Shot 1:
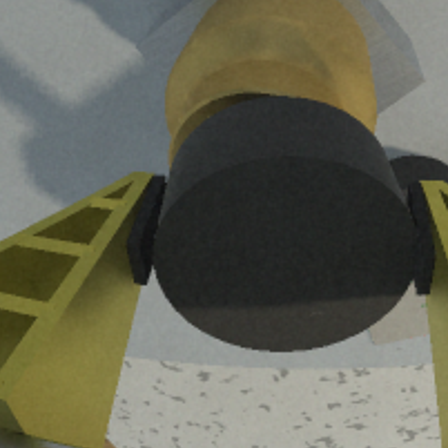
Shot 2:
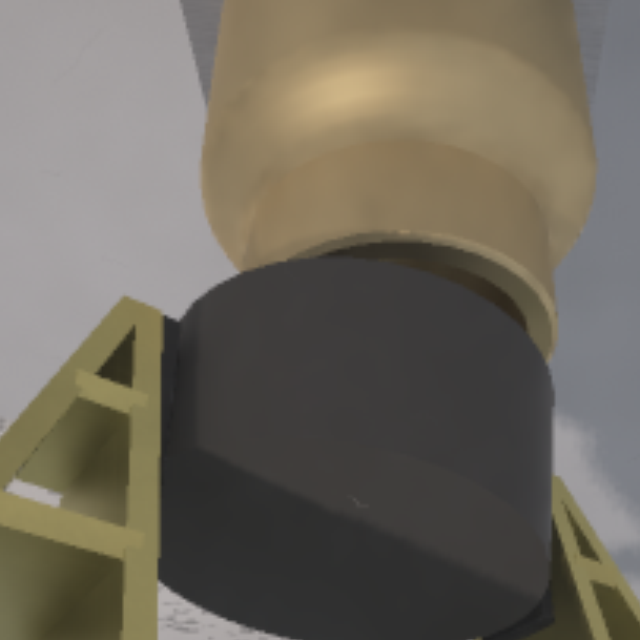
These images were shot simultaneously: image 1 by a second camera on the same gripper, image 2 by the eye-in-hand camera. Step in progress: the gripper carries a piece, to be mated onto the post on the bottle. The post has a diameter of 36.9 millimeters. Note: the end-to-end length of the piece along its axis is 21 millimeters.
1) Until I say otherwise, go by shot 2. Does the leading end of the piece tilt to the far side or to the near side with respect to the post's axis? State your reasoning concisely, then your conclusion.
Leading end at x=358, y=395
20 mm back along its center line: x=332, y=555
If it were straight, that would be at x=355, y=561
The difference has a component of 4.2 px to the near side
At about 4.4 px/mm, that's 4.2 / 4.4 = 1.0 mm
Its rear end leans asin(1.0 / 20) = 3° that way, so its leading end points to the far side
Final answer: far side
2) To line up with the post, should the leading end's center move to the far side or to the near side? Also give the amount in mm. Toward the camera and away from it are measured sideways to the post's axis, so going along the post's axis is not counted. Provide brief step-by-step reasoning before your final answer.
Shot 2: leading end at x=358, y=395, post at x=396, y=348
Shot 1: leading end at x=281, y=195, post at x=258, y=171
Let g be the gap along the axis, d the offset away from shot 2's camera, and s the offset to the right in shot 2
s ≈ -4.2 mm
In shot 2 it looks 5.0 mm out along the axis: 0.79 g + 0.61 d + 0.01 s = 5.0
In shot 1 it looks 3.7 mm out along the axis: 0.56 g - 0.57 d + 0.6 s = 3.7
Solving: g = 8.4 mm, d = -2.6 mm
Final answer: 2.6 mm to the far side
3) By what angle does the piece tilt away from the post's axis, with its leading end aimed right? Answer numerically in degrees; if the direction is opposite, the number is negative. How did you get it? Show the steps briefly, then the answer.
Leading end at x=358, y=395
20 mm back along its center line: x=332, y=555
If it were straight, that would be at x=355, y=561
The difference has a component of 22.0 px left
At about 10.15 px/mm, that's 22.0 / 10.15 = 2.2 mm
Its rear end leans asin(2.2 / 20) = 6° that way, so its leading end points right
Final answer: 6
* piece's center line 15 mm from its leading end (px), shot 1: x=285, y=245
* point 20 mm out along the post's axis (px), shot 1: x=246, y=233
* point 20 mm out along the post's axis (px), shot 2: x=397, y=500
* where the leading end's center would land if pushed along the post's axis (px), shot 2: x=359, y=333
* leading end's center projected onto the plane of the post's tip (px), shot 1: x=284, y=171
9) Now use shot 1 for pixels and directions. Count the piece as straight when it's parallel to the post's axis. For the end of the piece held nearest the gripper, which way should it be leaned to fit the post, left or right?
left
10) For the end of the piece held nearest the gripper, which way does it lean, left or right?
right
